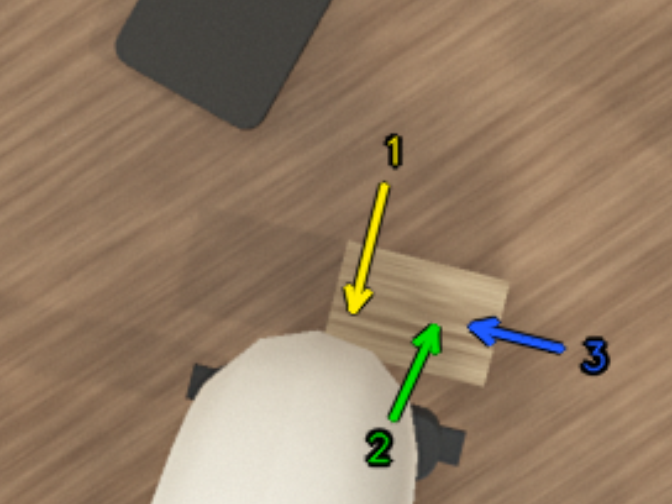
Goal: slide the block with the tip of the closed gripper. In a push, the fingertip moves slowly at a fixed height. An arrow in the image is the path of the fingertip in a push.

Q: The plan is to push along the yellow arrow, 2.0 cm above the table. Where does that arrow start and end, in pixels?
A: From (384, 186) to (353, 309)

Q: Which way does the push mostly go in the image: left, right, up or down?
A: down

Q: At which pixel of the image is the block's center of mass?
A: (416, 312)

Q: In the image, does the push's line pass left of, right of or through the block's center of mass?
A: Left of it

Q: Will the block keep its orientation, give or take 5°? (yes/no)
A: no
